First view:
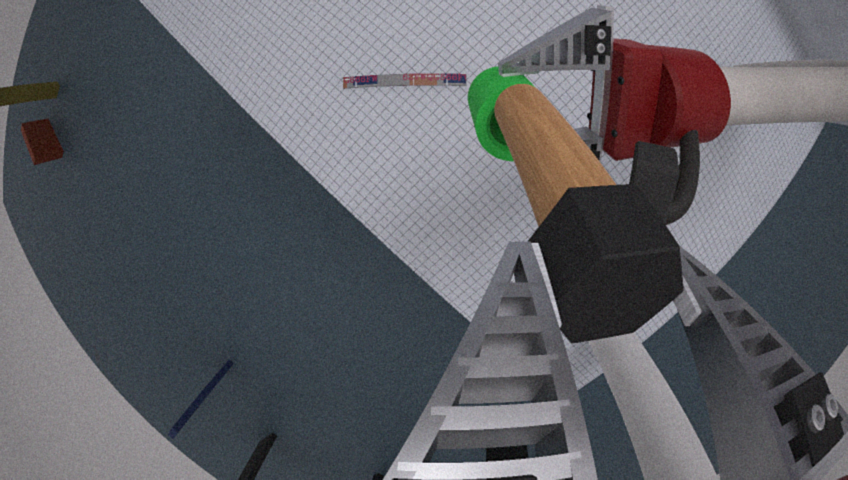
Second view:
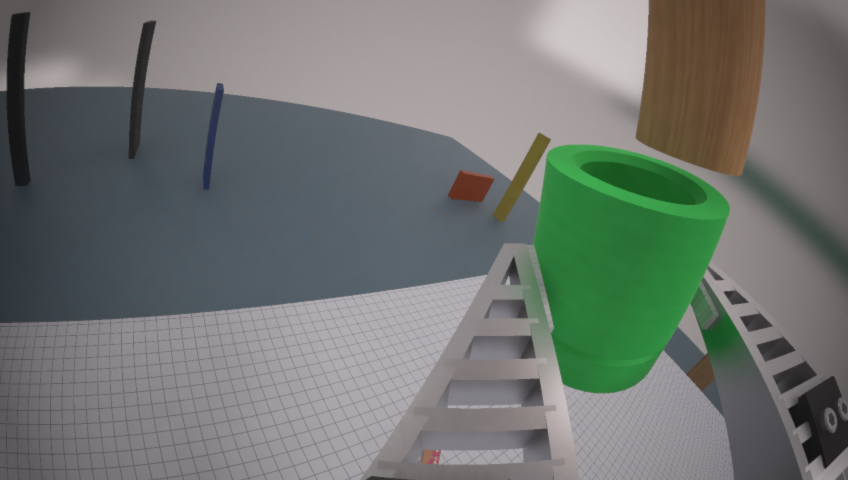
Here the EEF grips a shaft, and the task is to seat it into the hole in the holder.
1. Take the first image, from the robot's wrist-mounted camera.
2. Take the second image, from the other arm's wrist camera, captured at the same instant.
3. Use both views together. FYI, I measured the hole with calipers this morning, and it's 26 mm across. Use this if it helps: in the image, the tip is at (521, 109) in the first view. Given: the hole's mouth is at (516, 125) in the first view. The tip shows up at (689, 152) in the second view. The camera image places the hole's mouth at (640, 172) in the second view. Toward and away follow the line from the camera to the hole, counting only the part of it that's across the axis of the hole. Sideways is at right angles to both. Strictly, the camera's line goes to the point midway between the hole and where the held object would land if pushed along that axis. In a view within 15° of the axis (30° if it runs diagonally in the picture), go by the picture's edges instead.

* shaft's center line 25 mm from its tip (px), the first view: (535, 131)

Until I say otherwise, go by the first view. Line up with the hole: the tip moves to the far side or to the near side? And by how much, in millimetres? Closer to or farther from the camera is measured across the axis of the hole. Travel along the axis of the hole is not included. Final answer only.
9.2 mm to the far side

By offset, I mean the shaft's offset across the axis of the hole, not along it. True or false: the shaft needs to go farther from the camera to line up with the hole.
True
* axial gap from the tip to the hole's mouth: 6.2 mm
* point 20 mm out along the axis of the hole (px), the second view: (657, 75)
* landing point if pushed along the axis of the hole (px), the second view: (682, 180)

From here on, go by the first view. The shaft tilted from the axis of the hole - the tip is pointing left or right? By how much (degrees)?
0 degrees
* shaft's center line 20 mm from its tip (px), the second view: (704, 58)
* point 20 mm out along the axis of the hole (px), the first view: (525, 143)
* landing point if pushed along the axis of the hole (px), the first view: (518, 105)
